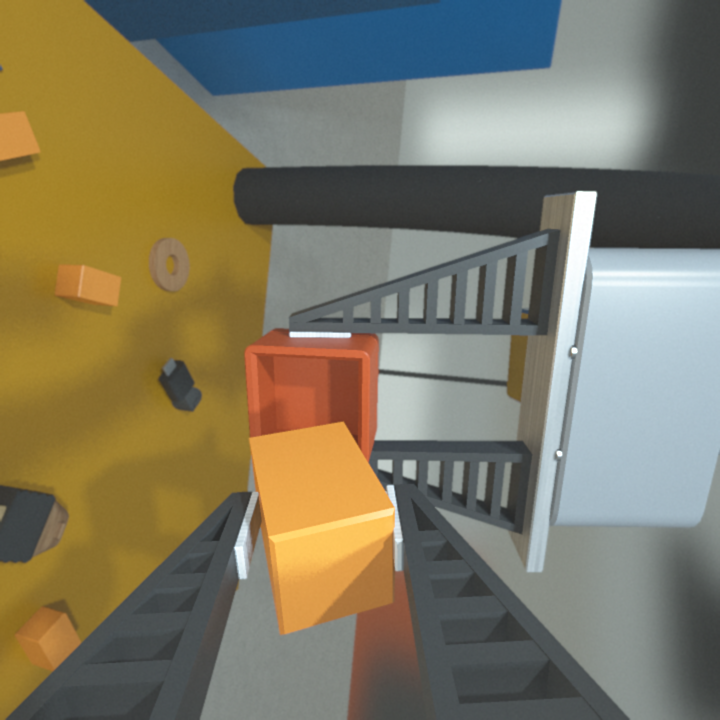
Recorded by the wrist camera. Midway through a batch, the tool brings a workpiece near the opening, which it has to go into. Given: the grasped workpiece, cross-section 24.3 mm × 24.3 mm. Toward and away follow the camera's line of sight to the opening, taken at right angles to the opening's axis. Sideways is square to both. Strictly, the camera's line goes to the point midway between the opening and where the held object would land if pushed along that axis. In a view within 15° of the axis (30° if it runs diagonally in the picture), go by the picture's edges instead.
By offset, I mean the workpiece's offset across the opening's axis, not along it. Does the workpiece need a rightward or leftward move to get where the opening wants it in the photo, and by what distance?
Leftward, 6.9 mm
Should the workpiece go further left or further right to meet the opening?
left
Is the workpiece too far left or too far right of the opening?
right
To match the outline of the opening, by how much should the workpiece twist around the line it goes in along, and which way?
Clockwise, 2°.
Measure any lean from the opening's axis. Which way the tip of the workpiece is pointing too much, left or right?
It points too much to the left.
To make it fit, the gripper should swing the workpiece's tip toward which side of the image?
Right
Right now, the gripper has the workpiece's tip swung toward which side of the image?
Left
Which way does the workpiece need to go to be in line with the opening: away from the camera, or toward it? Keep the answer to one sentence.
It needs to go toward the camera.
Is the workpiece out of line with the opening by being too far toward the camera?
No
